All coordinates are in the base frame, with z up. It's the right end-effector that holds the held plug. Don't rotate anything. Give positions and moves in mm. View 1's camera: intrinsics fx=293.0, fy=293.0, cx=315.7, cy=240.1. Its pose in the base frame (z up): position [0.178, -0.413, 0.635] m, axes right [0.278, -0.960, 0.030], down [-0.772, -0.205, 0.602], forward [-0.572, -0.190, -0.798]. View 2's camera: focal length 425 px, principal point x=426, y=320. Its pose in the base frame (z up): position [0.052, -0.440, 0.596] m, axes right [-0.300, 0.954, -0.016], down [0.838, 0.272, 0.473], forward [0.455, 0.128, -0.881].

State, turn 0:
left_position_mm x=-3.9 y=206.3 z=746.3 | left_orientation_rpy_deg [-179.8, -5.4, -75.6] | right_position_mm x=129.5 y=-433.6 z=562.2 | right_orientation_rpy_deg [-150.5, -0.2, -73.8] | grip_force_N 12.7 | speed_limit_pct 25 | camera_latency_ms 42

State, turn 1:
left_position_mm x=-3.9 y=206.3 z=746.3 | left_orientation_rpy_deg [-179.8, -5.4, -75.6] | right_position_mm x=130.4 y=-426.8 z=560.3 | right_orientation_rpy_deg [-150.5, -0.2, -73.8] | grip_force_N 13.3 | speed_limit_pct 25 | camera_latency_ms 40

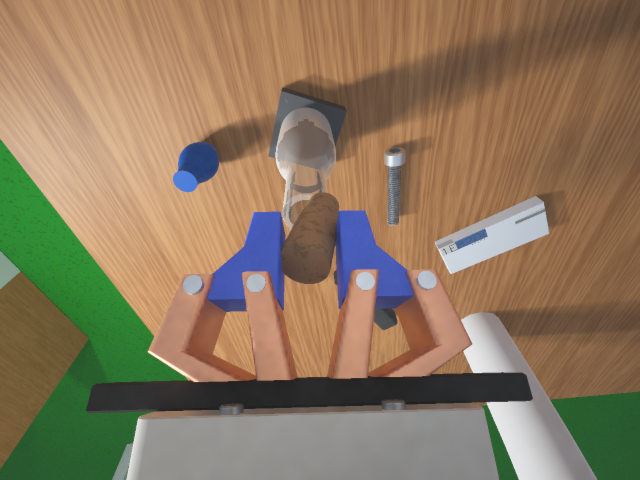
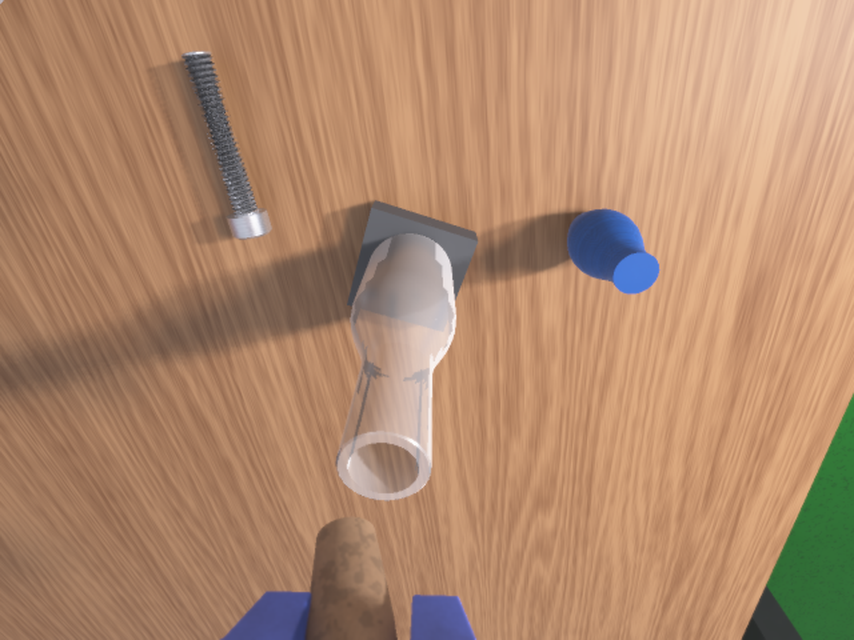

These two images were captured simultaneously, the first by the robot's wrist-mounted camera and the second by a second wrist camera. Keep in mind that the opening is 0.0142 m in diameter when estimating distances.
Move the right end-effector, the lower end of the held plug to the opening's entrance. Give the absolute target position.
x=119.9 y=-423.1 z=551.8
